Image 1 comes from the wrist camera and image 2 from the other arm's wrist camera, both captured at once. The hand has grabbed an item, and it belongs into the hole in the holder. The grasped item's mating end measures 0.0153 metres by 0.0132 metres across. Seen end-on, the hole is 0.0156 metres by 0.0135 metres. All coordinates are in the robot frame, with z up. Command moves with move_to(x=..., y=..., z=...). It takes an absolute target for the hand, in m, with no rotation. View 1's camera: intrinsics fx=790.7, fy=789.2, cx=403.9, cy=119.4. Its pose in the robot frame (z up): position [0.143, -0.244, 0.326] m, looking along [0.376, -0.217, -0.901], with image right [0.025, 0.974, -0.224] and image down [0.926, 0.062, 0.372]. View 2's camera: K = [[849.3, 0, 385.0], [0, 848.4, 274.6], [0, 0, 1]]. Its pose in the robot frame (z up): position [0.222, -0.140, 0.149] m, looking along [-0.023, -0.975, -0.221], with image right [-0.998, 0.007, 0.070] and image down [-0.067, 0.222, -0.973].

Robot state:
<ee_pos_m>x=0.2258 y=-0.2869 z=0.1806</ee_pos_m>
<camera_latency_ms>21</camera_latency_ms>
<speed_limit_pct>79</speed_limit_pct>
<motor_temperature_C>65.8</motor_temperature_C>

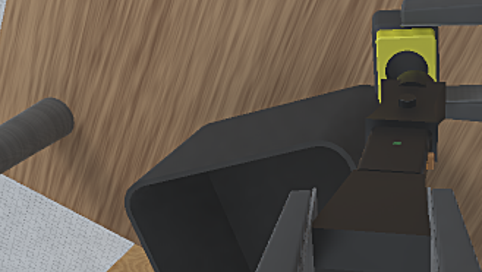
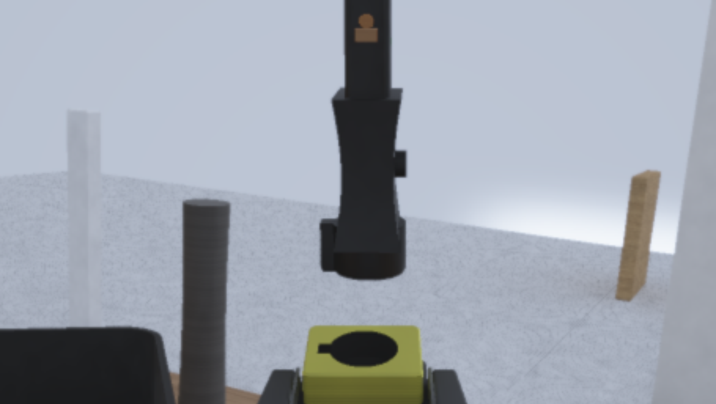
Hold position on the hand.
move_to(x=0.2258, y=-0.2869, z=0.1806)

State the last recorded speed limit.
79%

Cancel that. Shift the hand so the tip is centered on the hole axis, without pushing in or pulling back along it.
move_to(x=0.2272, y=-0.2890, z=0.1810)
